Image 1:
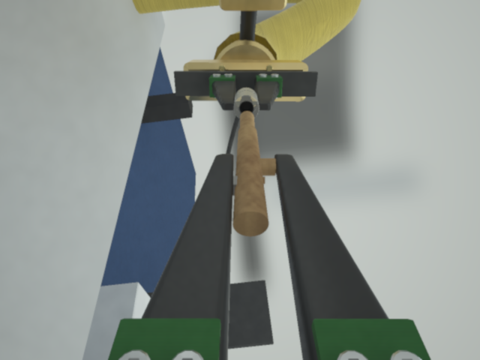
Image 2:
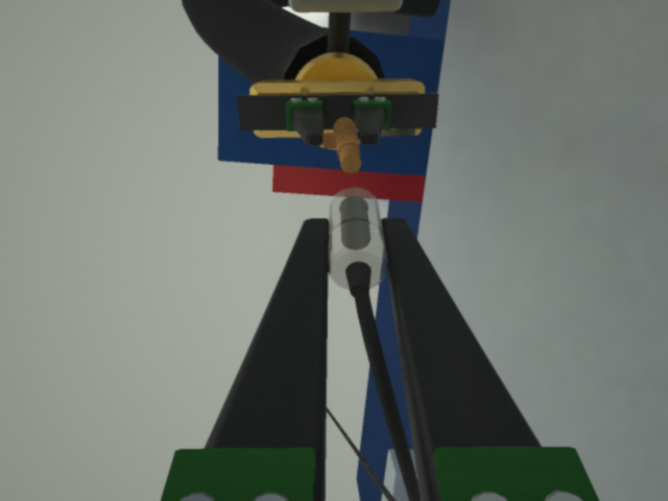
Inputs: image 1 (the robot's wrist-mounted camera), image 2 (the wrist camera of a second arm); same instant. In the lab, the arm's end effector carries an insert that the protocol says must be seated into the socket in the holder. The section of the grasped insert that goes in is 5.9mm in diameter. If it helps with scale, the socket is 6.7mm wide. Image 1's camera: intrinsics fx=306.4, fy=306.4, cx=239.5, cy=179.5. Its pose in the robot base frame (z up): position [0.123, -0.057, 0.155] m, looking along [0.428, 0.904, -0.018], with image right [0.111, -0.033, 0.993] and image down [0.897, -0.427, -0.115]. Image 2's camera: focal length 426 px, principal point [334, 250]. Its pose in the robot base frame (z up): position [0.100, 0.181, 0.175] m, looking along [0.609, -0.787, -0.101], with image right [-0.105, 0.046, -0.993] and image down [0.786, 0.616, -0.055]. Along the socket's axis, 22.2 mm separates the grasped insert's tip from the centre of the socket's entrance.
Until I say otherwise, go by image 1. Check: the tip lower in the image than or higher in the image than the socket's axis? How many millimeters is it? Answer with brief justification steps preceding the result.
Tip at [246, 117], socket at [246, 108]
Gap along the axis ≈ 22.2 mm
Pushed straight in, it lands at [246, 105]
Its miss has a component of 2.6 px up in the image
Scale that way ≈ 2.1 px/mm
Offset = 2.6 / 2.1 = 1.2 mm
So: higher, 1.2 mm

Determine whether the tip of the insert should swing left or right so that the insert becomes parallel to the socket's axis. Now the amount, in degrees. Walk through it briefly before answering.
Tip at [246, 117]
50 mm back along its center line: [249, 197]
If it were straight, that would be at [248, 163]
The difference has a component of 1.7 px right
At about 3.63 px/mm, that's 1.7 / 3.63 = 0.5 mm
Its tail end leans asin(0.5 / 50) = 1° that way, so its tip points left
So: right, 1°

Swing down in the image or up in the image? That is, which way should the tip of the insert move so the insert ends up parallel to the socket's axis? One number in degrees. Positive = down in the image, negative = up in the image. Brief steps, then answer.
Tip at [246, 117]
50 mm back along its center line: [249, 197]
If it were straight, that would be at [248, 163]
The difference has a component of 36.0 px down in the image
At about 3.27 px/mm, that's 36.0 / 3.27 = 11.0 mm
Its tail end leans asin(11.0 / 50) = 13° that way, so its tip points up in the image
So: 13
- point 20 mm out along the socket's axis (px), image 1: [246, 119]
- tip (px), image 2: [350, 163]
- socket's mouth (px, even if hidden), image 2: [353, 208]
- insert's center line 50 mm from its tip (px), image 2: [345, 133]
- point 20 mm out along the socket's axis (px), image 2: [351, 171]
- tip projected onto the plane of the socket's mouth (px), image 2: [353, 204]

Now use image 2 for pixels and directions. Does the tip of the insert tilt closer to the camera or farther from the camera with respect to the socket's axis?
closer

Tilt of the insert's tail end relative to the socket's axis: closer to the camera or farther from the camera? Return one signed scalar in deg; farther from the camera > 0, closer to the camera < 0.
13
